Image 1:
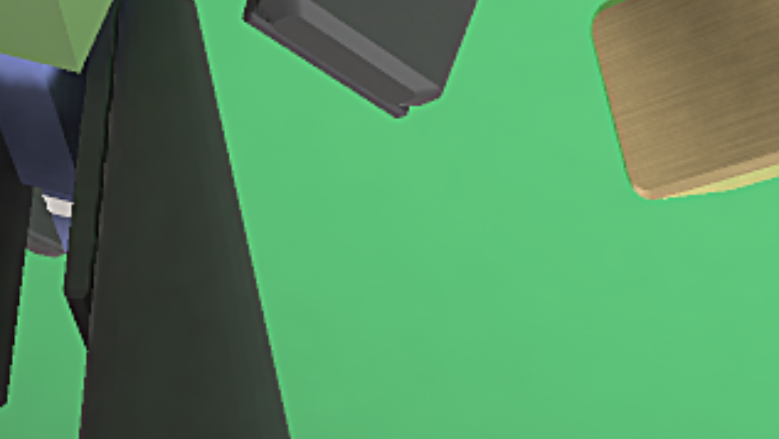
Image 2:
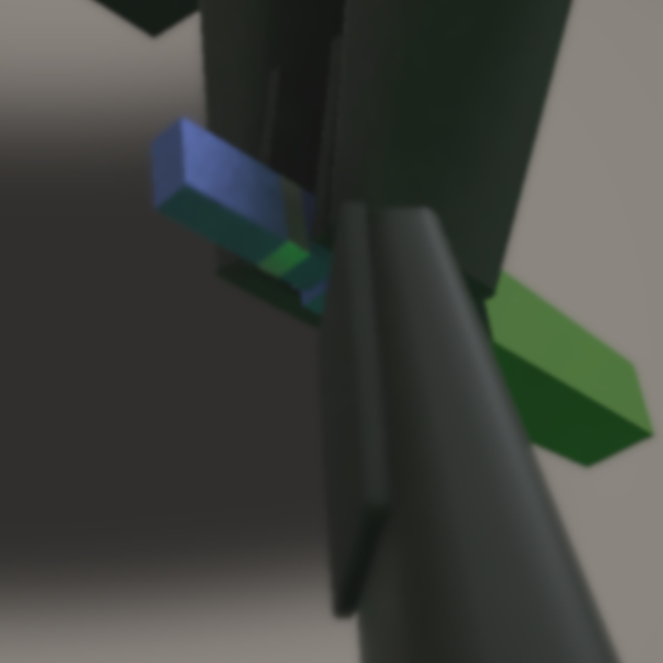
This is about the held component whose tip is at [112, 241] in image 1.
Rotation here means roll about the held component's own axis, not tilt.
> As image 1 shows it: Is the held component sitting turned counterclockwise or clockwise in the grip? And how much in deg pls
16° clockwise
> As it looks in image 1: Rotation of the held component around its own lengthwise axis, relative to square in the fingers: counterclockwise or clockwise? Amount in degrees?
16° clockwise
